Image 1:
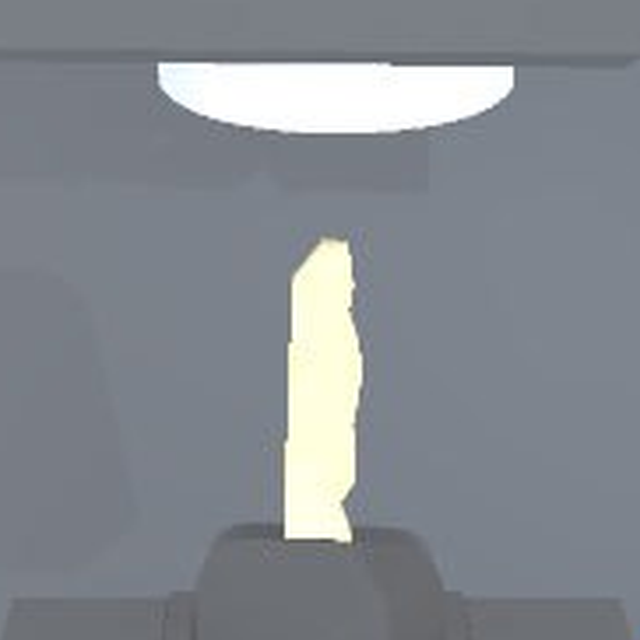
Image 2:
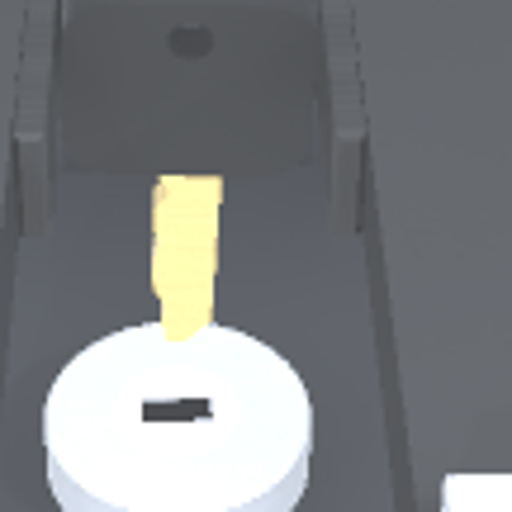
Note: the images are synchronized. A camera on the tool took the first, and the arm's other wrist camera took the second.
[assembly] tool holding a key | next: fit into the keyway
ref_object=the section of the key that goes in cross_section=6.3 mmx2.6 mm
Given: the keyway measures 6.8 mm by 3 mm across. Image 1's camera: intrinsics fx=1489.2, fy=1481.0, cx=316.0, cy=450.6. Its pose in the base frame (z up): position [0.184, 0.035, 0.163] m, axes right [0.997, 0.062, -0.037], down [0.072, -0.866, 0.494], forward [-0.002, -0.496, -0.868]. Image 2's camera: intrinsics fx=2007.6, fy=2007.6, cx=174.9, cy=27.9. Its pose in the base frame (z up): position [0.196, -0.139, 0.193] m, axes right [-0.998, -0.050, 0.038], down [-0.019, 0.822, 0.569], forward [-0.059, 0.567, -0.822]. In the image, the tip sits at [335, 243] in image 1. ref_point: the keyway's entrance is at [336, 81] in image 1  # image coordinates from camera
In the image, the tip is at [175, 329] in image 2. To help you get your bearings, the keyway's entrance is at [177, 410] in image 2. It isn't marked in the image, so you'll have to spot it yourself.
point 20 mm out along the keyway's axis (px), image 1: [334, 324]
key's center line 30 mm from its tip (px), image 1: [319, 594]
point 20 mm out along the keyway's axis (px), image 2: [174, 256]
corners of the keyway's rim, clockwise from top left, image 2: [142, 400], [211, 398], [212, 420], [143, 422]
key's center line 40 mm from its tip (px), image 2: [190, 33]
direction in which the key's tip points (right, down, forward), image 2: [-0.03, 0.70, 0.71]
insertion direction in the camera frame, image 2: [0.01, 0.82, 0.57]
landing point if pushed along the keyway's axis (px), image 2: [177, 422]
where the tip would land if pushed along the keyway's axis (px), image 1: [336, 87]

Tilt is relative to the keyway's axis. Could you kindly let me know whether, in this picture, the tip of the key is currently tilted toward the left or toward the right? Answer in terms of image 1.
The tip is tilted toward the right.

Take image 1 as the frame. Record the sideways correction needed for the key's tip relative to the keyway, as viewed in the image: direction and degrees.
Left, 2.2°

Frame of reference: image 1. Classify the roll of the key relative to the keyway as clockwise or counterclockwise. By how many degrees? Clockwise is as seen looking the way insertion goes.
clockwise, 2.1°

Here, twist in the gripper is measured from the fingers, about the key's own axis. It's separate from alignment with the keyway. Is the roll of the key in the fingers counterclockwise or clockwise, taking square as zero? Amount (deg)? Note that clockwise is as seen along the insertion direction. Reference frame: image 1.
clockwise, 0.2°

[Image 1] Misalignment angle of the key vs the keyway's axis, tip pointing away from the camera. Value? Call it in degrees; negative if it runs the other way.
10.9

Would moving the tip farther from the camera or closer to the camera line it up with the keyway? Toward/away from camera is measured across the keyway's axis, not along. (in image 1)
farther

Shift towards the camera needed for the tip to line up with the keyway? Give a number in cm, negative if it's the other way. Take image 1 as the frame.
-0.2
